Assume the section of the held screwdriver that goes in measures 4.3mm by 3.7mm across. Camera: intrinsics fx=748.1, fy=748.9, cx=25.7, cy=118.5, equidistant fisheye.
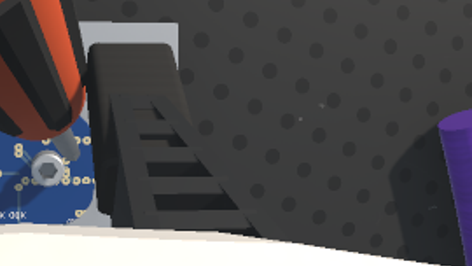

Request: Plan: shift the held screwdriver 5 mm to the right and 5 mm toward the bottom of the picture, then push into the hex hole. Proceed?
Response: Not yet. That move goes the wrong way. Swing the held screwdriver's rear end 7° to the right and 17° toward the bottom of the picture, pivoting on its tip. Shift the held screwdriver 5 mm to the left and 5 mm toward the bottom of the picture. Then guide it straight in.
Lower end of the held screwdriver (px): [71, 153]
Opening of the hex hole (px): [48, 170]
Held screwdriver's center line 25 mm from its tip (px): [63, 138]
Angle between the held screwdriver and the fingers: 49°
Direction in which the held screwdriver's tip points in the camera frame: [0.13, 0.16, 0.98]
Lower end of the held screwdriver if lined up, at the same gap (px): [48, 174]
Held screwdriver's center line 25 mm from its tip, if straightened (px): [79, 175]
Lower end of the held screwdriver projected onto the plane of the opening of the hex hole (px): [70, 149]
